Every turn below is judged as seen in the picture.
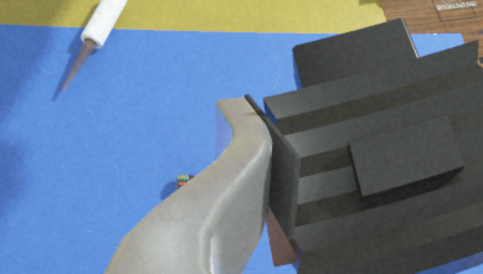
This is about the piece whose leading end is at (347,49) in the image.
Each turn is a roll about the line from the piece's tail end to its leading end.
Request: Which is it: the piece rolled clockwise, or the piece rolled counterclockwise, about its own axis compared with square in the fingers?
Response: Counterclockwise
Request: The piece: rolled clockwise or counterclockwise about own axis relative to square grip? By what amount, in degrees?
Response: Counterclockwise, 17 degrees
